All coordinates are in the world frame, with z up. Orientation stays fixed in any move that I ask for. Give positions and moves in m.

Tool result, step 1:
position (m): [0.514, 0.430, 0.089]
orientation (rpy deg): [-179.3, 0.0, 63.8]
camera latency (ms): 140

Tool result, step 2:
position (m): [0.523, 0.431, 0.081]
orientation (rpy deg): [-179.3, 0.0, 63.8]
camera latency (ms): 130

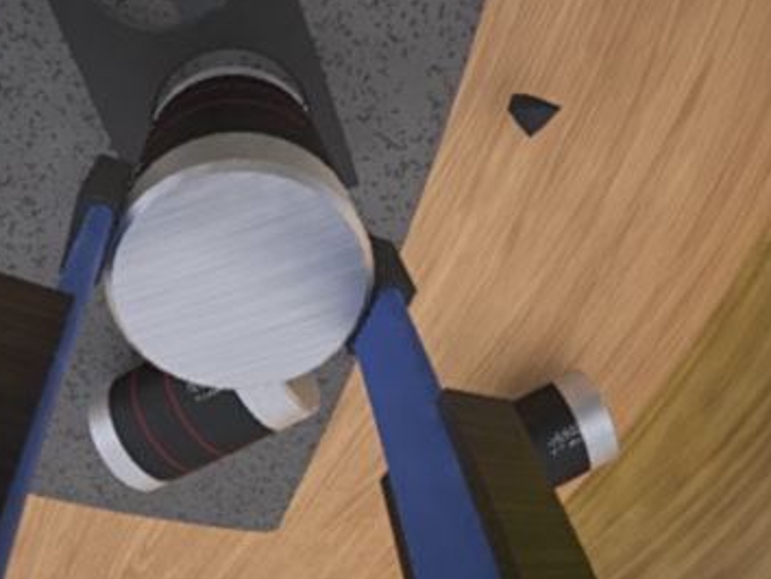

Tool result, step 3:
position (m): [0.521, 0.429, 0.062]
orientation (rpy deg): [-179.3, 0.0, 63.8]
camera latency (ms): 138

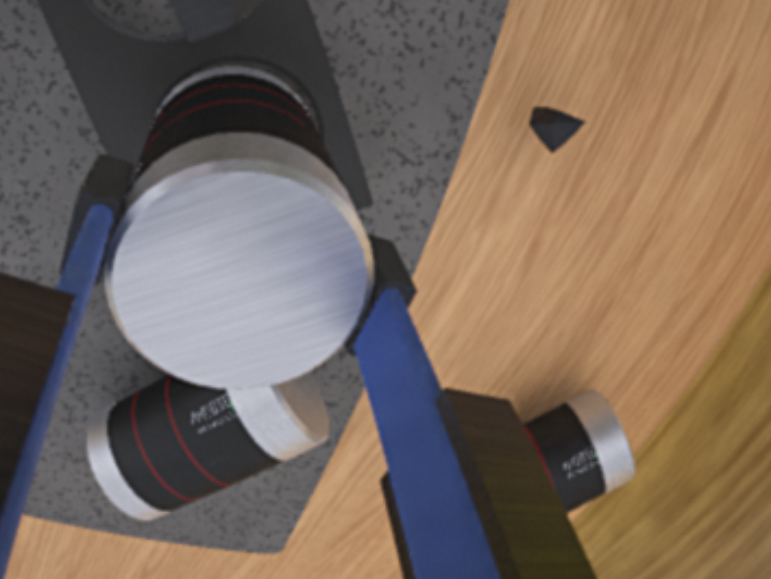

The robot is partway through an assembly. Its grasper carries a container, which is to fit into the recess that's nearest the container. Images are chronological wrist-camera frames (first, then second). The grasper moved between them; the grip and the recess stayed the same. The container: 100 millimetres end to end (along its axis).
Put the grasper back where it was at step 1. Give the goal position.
[0.514, 0.430, 0.089]

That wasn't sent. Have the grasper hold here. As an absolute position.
[0.521, 0.429, 0.062]
